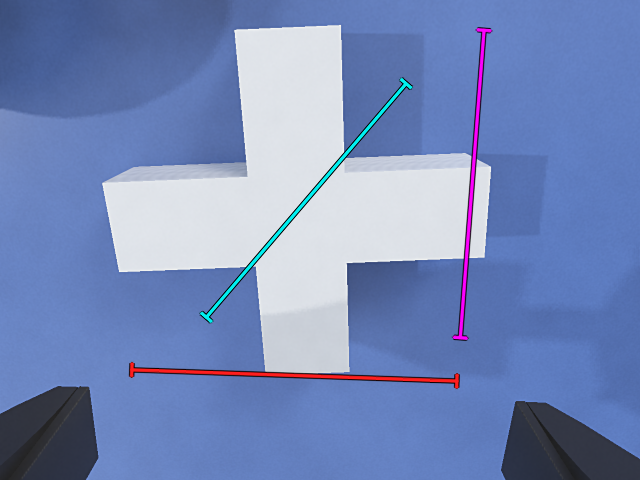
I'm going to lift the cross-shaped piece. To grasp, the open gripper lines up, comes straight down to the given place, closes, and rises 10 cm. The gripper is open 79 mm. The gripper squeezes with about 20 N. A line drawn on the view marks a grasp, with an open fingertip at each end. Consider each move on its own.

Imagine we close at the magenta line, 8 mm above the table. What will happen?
It's held firmly, and lifts cleanly.

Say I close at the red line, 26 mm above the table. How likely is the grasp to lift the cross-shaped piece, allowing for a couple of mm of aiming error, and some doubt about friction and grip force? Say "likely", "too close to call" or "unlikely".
unlikely
